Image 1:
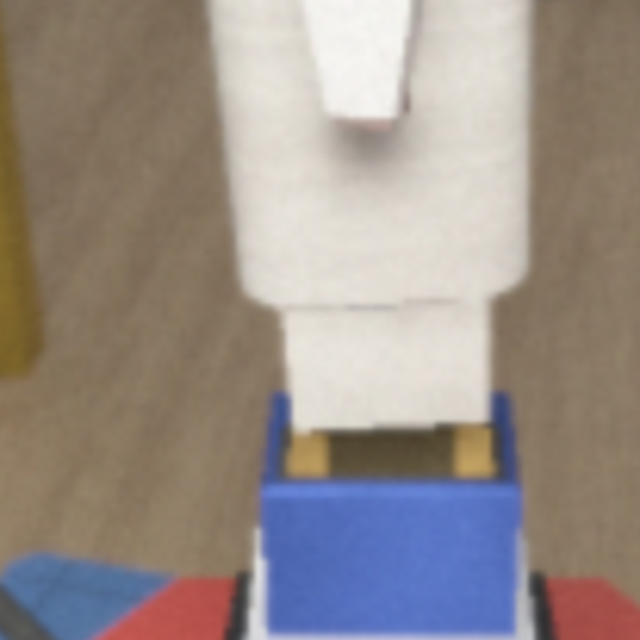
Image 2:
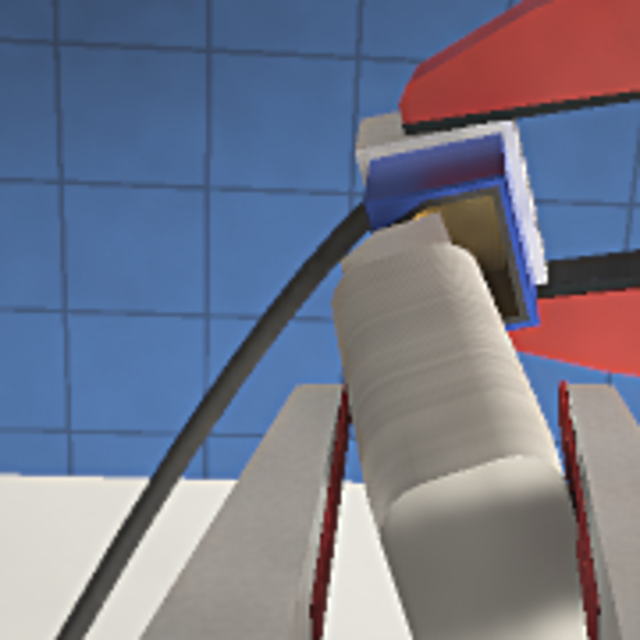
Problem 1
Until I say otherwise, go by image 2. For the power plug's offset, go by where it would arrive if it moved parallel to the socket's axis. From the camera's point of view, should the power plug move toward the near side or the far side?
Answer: Toward the near side.

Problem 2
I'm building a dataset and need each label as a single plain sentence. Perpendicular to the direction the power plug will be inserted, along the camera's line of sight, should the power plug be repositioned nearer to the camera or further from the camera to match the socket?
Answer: It should be repositioned nearer to the camera.

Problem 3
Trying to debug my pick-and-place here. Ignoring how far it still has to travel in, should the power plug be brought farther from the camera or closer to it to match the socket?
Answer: Closer

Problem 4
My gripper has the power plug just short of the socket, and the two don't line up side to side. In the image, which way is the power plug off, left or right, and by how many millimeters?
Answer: Left, 5.5 mm

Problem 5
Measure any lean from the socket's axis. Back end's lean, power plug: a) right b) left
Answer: a
